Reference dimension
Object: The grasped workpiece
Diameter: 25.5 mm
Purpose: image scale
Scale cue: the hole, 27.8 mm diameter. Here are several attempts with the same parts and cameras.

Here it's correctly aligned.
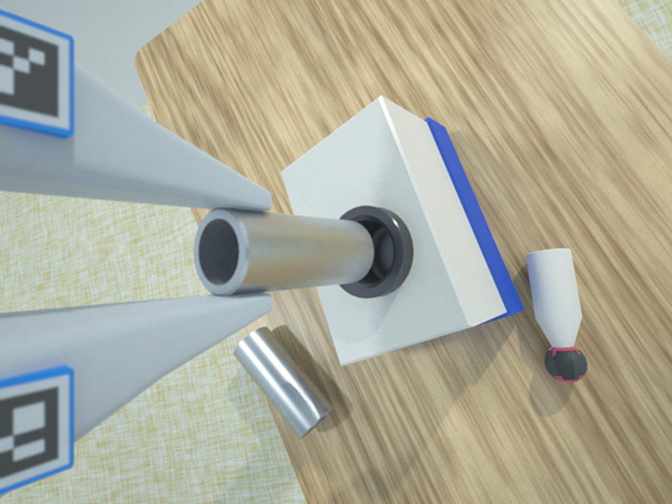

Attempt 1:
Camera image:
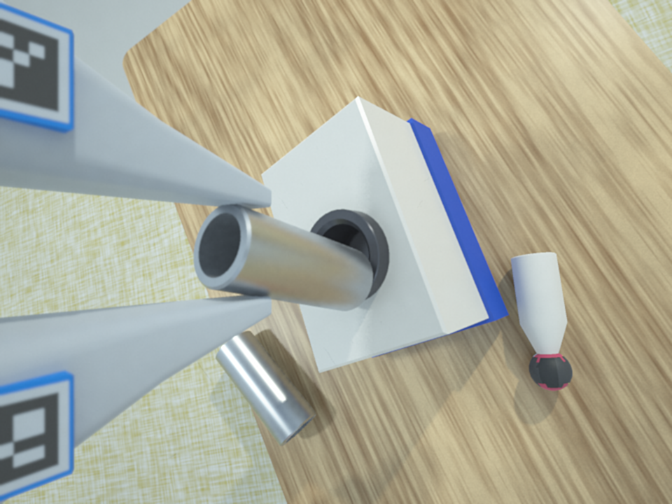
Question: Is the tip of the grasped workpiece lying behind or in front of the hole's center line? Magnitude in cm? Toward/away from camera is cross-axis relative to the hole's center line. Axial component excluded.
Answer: in front, 0.5 cm

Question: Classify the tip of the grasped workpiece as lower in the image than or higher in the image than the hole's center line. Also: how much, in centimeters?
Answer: lower, 1.0 cm

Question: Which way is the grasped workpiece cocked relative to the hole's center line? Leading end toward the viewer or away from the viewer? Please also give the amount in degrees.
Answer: away, 1°
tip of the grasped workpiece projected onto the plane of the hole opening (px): (350, 279)
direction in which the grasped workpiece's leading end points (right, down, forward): [0.60, 0.21, 0.77]
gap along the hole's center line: 0.3 cm

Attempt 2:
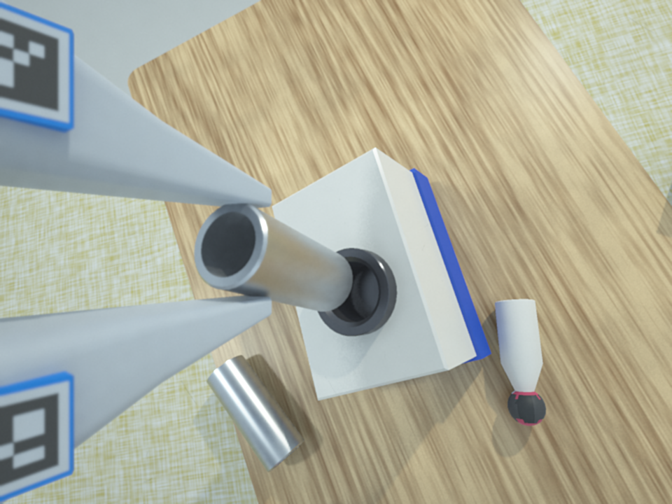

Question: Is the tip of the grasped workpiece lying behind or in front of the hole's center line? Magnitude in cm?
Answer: behind, 0.2 cm

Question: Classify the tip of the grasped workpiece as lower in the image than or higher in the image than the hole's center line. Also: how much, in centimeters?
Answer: higher, 0.4 cm

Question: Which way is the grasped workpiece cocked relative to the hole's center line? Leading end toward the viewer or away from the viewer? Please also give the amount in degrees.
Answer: away, 8°
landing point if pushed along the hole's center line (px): (346, 282)
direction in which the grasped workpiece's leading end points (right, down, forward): [0.41, 0.23, 0.88]
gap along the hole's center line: 1.8 cm

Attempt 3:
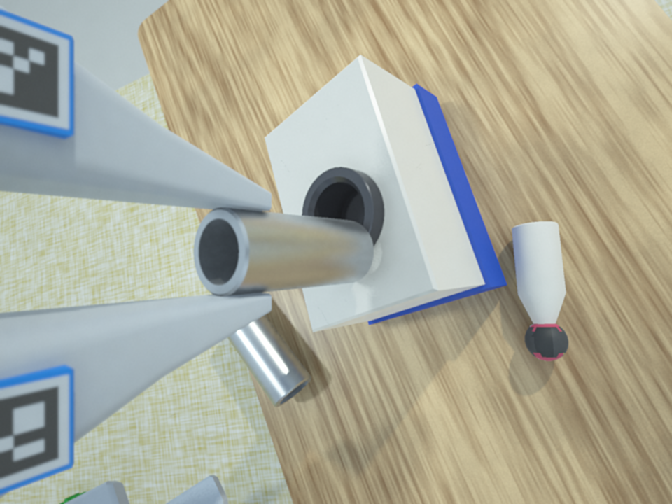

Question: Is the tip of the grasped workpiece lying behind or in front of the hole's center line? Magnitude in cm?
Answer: in front, 0.9 cm

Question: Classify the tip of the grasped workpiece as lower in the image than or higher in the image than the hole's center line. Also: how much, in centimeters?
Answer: lower, 1.5 cm

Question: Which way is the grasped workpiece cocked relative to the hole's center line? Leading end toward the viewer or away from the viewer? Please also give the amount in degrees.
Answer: away, 3°
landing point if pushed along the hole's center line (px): (348, 252)
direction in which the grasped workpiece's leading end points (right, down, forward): [0.61, 0.00, 0.79]
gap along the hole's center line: 0.1 cm

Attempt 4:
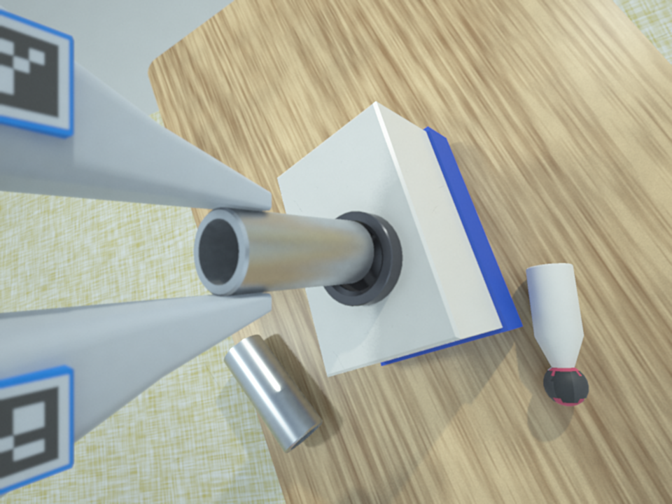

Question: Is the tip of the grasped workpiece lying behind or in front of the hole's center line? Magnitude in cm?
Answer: in front, 0.1 cm

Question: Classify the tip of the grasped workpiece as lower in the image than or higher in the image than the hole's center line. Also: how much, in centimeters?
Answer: higher, 0.2 cm

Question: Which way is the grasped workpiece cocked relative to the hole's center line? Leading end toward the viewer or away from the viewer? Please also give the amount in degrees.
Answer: away, 3°
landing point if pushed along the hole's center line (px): (354, 252)
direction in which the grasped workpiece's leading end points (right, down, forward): [0.61, 0.00, 0.79]
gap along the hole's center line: 0.5 cm

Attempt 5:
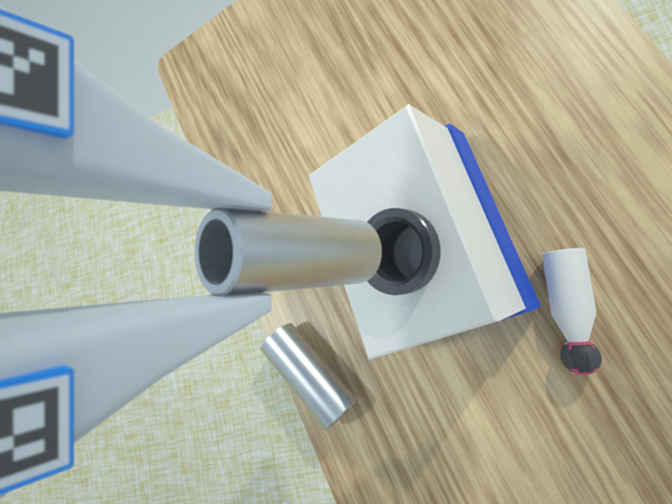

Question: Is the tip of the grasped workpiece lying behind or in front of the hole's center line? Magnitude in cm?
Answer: 0.0 cm

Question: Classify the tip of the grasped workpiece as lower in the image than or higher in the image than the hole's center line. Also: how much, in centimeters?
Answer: 0.0 cm

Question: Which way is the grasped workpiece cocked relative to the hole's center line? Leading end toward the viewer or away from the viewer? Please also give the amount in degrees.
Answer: toward, 5°
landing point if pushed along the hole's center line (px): (391, 251)
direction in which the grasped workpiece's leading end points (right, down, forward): [0.68, 0.00, 0.73]
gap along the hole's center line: 2.9 cm

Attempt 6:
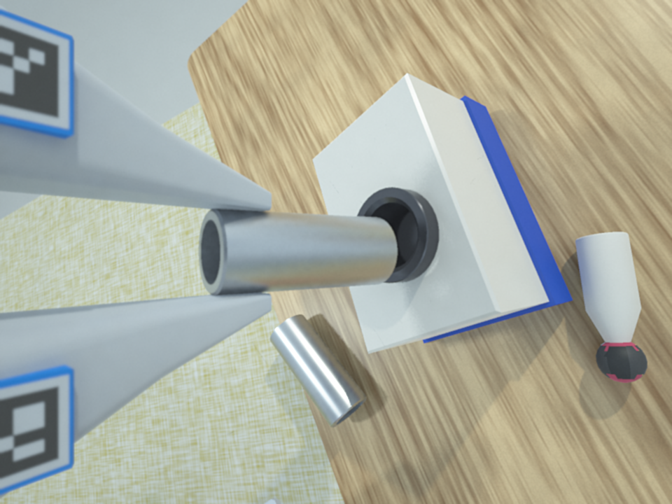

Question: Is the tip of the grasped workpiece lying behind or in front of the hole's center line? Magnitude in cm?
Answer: in front, 0.6 cm

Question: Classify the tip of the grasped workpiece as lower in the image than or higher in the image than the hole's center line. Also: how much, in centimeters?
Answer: lower, 0.6 cm

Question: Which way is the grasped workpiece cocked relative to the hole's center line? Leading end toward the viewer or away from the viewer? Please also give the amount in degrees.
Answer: toward, 9°
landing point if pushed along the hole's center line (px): (398, 251)
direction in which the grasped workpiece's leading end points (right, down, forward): [0.82, -0.01, 0.57]
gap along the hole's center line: 1.5 cm
